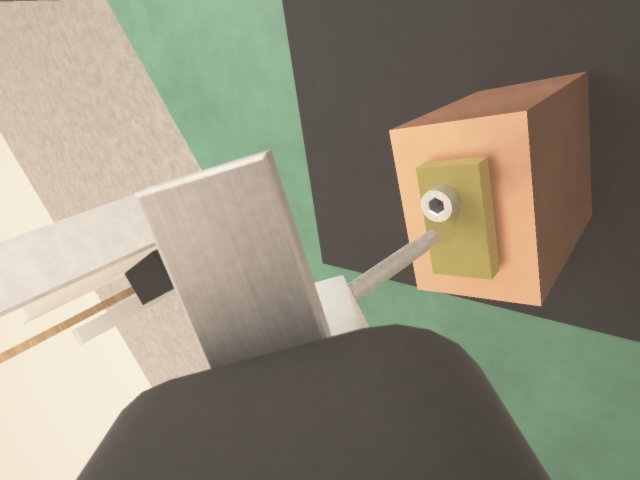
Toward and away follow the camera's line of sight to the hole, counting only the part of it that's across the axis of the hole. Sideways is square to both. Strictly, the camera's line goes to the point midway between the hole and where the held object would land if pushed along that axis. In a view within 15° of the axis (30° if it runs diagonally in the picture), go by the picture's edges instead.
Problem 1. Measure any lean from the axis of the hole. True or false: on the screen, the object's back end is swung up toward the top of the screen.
True

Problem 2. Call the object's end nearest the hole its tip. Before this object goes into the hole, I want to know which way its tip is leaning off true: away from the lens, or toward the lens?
Toward the lens

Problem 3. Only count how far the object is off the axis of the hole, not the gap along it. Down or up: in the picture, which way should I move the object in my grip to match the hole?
up
